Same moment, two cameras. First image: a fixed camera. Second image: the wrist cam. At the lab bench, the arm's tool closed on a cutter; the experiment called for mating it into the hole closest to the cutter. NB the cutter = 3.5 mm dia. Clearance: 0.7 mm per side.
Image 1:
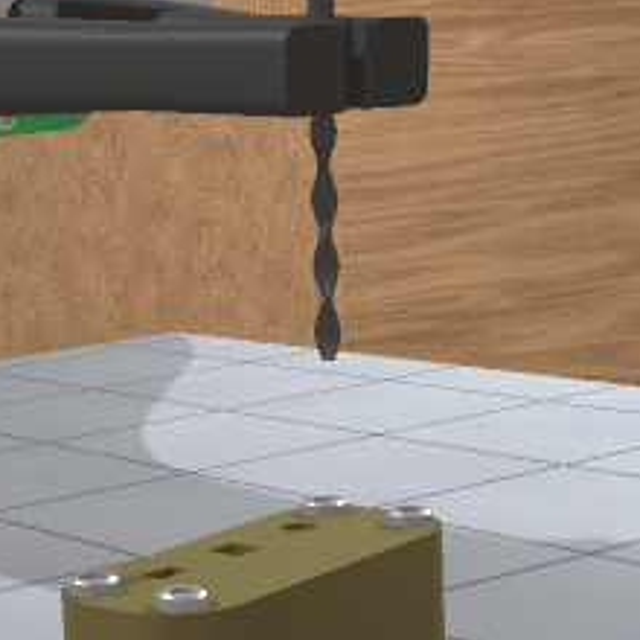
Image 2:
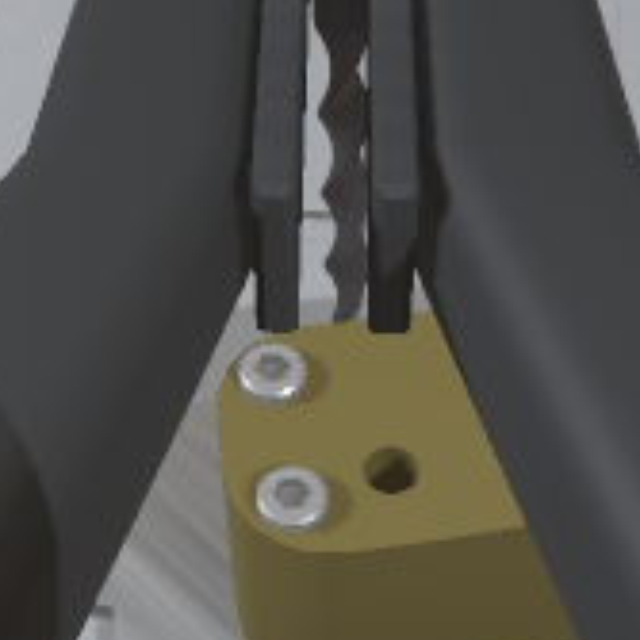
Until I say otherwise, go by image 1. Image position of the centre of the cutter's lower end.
(328, 359)
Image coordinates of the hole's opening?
(299, 527)
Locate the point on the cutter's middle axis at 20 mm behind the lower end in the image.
(324, 207)
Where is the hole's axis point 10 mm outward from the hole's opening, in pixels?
(296, 453)
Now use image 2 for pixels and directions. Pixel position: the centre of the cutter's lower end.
(347, 308)
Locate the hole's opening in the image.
(391, 470)
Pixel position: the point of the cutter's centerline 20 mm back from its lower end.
(343, 145)
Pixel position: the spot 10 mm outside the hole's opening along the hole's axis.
(395, 413)
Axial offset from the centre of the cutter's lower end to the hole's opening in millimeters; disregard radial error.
22.1 mm
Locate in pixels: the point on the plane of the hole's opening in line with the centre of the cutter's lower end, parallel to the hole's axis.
(344, 447)
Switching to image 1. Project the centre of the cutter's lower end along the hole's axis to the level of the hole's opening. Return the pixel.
(333, 523)
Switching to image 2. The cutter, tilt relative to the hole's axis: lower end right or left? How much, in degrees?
1 degree right
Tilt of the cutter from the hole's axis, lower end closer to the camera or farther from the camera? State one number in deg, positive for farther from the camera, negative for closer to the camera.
1
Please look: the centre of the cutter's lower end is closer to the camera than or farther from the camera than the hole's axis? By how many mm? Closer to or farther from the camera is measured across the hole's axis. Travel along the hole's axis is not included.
2.2 mm farther
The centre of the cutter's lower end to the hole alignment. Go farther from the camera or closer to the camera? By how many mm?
2.2 mm closer
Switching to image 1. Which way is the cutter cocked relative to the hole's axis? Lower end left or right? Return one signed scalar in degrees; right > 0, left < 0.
-1
